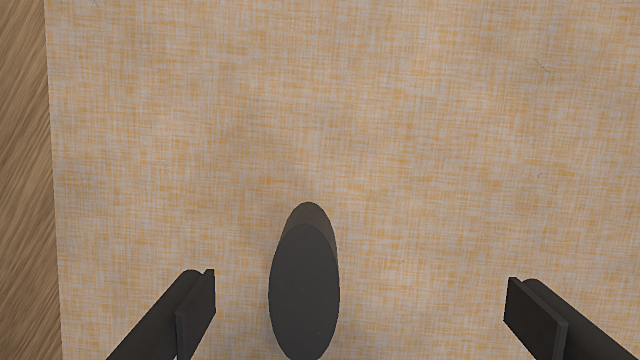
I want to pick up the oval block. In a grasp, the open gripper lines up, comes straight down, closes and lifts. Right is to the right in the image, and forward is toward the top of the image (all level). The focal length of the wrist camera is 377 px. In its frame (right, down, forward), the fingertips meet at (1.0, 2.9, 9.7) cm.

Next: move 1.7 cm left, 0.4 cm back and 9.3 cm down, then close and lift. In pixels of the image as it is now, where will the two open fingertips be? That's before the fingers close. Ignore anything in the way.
(234, 209) and (382, 212)

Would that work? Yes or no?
No
